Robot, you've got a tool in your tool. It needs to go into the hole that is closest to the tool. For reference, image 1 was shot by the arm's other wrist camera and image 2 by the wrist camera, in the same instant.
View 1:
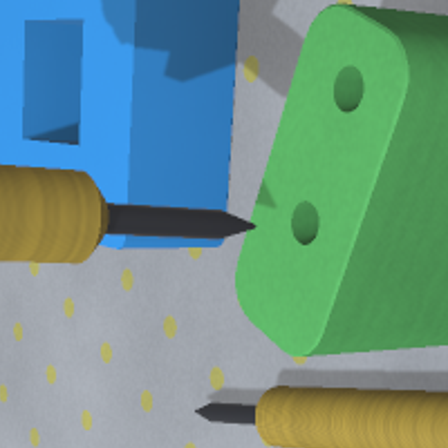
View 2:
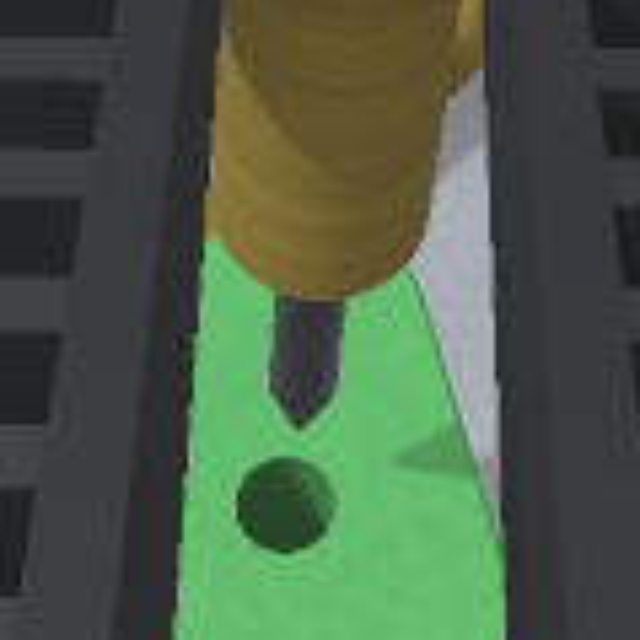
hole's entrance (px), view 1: (305, 223)
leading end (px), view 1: (254, 226)
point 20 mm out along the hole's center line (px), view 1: (152, 224)
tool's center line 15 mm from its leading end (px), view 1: (136, 220)
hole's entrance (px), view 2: (285, 504)
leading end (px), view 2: (298, 426)
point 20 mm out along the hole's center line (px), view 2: (283, 299)
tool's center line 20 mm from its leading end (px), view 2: (318, 219)
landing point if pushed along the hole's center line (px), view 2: (298, 484)
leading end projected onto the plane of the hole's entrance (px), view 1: (298, 226)

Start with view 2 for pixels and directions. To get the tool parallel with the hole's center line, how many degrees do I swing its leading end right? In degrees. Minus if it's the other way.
2

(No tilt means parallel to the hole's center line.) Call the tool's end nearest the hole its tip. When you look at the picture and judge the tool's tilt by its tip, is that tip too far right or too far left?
The tip is too far left.

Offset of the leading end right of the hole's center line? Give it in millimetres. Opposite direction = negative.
0.6

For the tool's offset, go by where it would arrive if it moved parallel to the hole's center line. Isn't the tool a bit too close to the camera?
No

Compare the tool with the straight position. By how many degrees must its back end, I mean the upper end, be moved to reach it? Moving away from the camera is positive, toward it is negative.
+2°

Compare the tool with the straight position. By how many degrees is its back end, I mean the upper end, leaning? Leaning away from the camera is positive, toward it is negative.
-2°

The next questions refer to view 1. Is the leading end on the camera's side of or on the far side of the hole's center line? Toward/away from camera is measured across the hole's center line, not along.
far side

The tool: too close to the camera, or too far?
Too far

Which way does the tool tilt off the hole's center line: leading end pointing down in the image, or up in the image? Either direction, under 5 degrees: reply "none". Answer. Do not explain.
none
